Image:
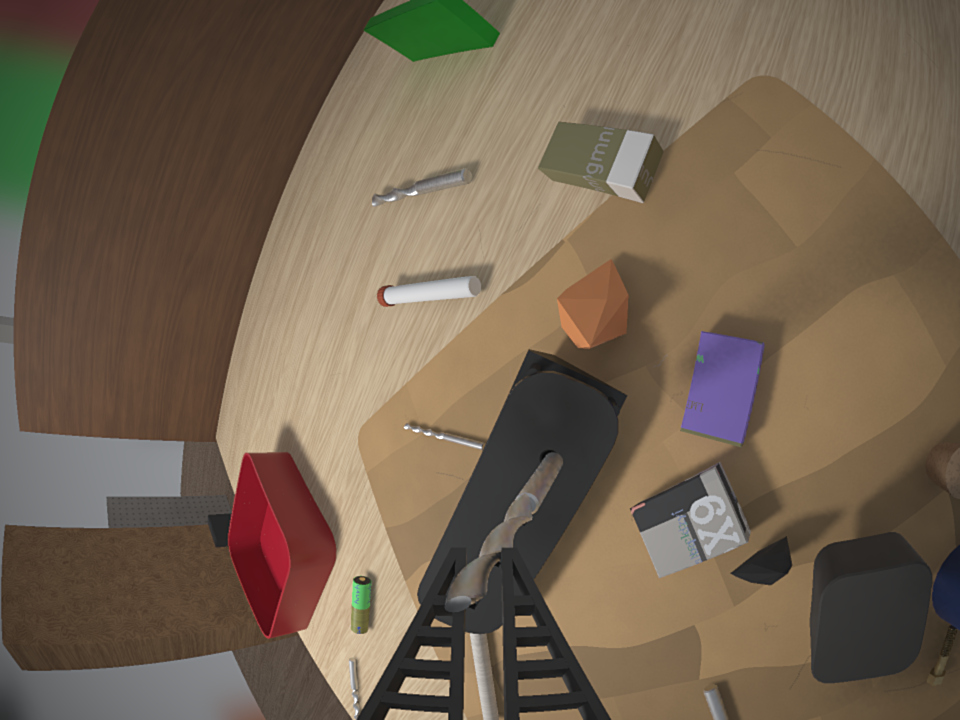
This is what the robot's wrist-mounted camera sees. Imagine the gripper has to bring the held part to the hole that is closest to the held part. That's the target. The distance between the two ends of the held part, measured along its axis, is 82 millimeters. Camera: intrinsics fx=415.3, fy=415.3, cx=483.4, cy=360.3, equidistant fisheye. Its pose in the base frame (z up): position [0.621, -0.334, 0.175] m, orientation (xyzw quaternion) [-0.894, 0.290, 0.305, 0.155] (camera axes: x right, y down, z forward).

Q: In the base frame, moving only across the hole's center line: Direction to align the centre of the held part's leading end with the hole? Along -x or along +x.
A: -x
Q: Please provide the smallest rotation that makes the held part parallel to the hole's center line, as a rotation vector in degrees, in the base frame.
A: [8, 7, 1]
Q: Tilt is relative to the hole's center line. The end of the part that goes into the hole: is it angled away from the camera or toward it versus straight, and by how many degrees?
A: Away from the camera, 2°
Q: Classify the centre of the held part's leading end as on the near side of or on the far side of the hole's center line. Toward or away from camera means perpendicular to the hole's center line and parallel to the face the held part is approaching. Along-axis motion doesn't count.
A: near side
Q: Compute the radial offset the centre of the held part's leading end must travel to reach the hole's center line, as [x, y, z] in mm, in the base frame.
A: [-6.2, -4.5, -0.7]
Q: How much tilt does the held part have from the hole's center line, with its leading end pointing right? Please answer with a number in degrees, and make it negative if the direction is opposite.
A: 11
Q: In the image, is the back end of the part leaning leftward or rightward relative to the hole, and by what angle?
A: Leftward, 11°
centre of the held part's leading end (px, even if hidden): (554, 460)
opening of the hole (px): (549, 458)
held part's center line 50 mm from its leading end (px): (511, 526)
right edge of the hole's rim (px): (558, 459)
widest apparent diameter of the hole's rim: 17 px
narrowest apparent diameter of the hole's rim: 16 px
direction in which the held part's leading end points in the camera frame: [0.36, -0.10, 0.93]
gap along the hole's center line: 21 mm
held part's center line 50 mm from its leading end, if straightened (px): (549, 536)
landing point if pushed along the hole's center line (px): (555, 441)
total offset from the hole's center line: 8 mm
